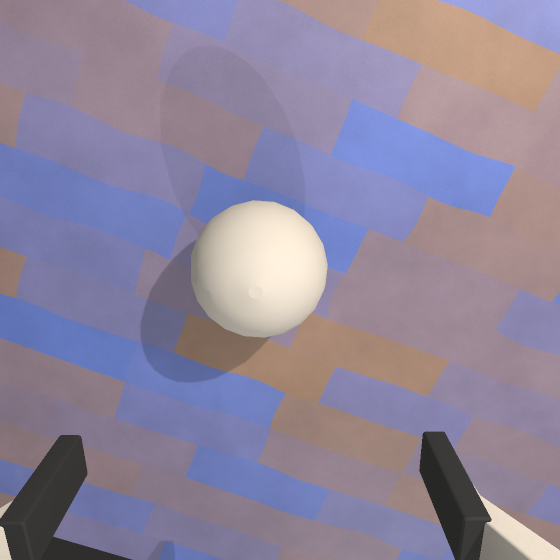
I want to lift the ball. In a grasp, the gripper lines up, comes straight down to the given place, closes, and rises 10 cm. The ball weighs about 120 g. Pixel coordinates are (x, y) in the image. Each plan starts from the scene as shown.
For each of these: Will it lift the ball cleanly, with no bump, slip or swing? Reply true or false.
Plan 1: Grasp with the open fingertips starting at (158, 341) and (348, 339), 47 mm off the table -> false
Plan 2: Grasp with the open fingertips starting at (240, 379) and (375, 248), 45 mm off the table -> false
